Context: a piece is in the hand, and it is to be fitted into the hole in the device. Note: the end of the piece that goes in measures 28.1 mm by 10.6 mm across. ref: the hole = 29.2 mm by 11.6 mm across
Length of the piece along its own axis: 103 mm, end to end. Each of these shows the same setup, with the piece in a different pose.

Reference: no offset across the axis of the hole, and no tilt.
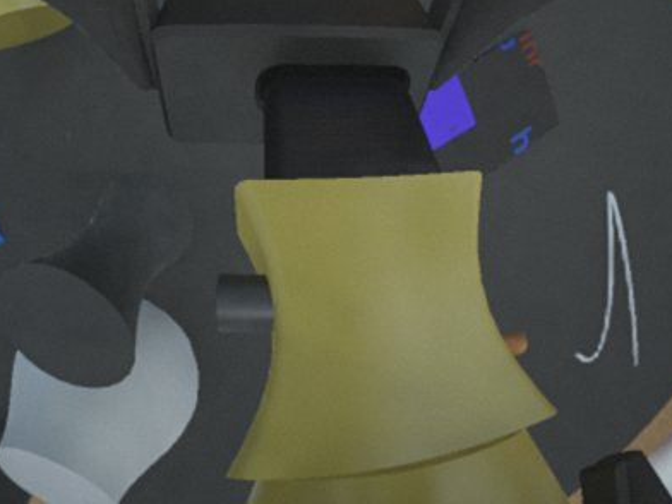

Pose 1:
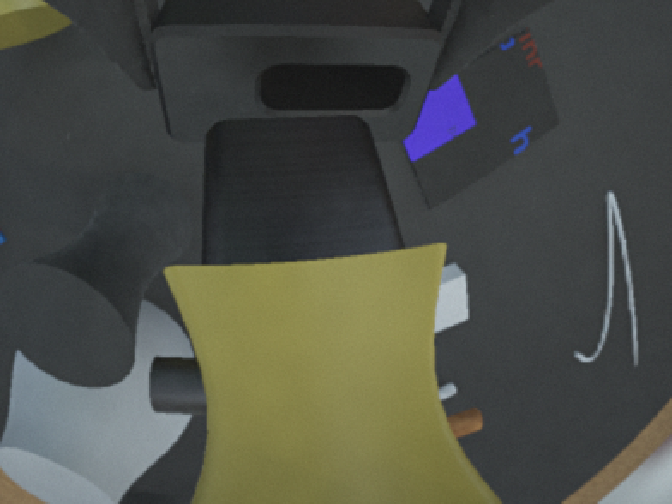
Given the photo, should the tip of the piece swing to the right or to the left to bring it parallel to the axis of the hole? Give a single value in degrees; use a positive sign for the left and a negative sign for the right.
-2
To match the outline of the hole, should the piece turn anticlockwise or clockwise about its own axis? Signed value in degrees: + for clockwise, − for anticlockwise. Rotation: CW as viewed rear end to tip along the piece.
0
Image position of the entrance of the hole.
(334, 92)

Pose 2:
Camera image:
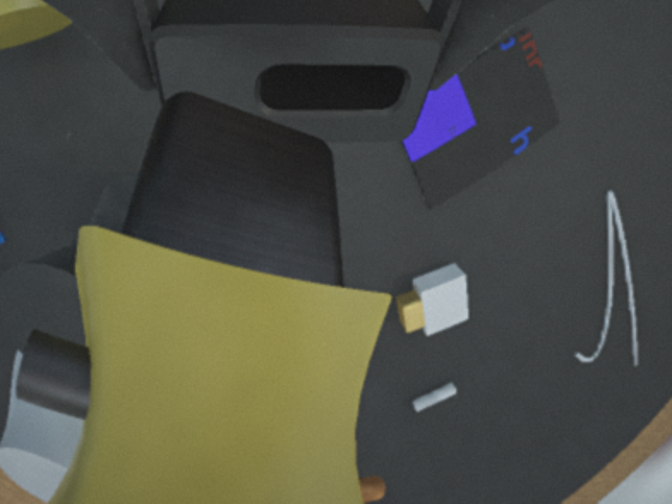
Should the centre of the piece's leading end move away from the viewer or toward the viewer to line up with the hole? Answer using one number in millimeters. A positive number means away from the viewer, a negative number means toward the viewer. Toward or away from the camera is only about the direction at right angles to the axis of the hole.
6.7
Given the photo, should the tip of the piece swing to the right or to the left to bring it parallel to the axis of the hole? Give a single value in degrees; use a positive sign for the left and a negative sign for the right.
3
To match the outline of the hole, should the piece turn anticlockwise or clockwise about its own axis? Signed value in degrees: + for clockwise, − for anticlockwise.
-24
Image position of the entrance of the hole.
(334, 92)

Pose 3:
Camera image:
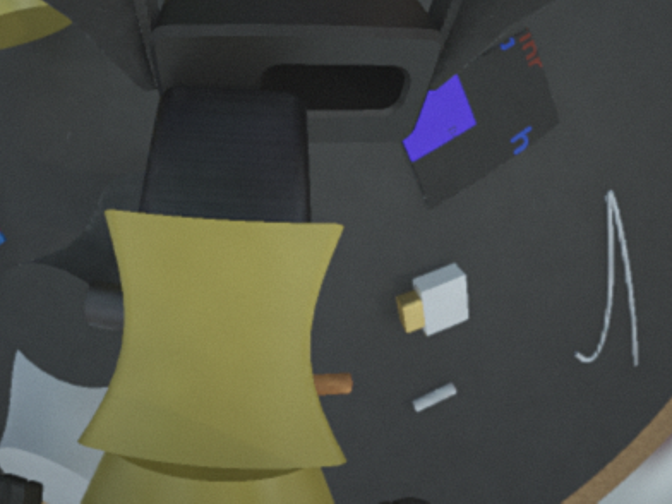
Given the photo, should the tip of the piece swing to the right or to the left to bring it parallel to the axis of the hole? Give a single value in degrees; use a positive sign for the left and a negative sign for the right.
3
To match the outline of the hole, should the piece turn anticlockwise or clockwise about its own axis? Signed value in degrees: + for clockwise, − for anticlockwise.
-3
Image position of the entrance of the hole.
(334, 92)
